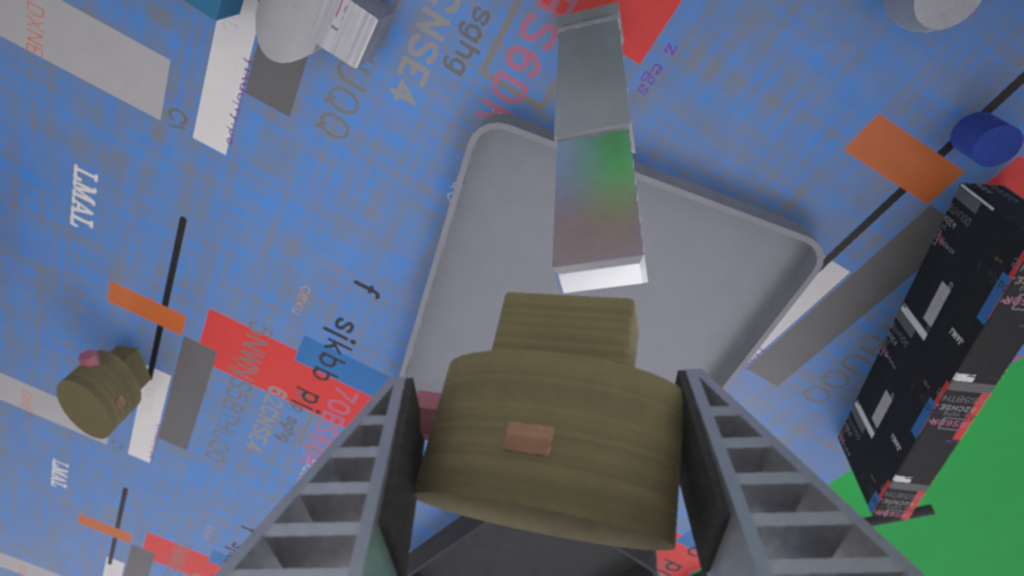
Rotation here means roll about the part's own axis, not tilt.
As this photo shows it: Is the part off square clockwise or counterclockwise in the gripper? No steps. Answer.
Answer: counterclockwise
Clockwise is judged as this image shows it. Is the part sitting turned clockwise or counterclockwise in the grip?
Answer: counterclockwise
